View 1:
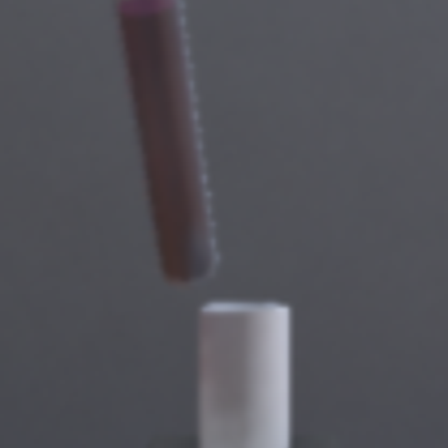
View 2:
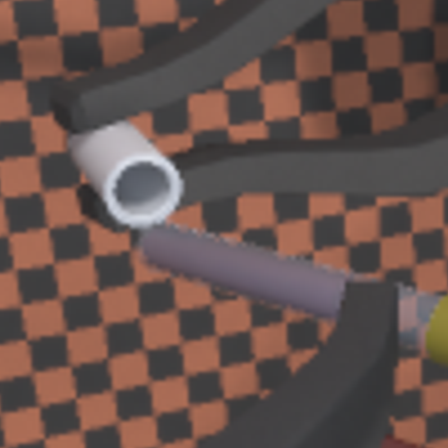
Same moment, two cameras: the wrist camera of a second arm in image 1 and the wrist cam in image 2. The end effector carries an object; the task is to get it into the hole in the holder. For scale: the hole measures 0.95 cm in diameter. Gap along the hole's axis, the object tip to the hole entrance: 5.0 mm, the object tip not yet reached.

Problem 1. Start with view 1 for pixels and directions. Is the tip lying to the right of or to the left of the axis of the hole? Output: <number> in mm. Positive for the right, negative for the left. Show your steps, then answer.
Tip at [188, 273], hole at [244, 307]
Gap along the axis ≈ 5.0 mm
Pushed straight in, it lands at [188, 306]
Its miss has a component of 55.2 px to the left
Scale that way ≈ 6.83 px/mm
Offset = 55.2 / 6.83 = 8.1 mm
=> -8.1

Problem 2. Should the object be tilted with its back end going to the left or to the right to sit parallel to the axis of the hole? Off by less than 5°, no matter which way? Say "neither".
right

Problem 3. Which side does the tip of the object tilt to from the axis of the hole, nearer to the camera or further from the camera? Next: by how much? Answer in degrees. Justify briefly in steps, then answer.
If it were straight, the object would be seen about 89° from end-on
It's seen about 58° from end-on
Its back end leans 89 - 58 = 31° nearer to the camera, so its tip points further from the camera
=> 31° further
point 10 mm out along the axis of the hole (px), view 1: [244, 238]
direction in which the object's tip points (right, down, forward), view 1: [0.11, 0.78, 0.61]
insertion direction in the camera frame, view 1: [0.00, 0.99, 0.12]
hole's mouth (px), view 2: [143, 190]
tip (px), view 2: [153, 244]
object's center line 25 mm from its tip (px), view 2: [267, 277]
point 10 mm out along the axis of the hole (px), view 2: [157, 207]
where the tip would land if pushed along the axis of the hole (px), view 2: [146, 235]
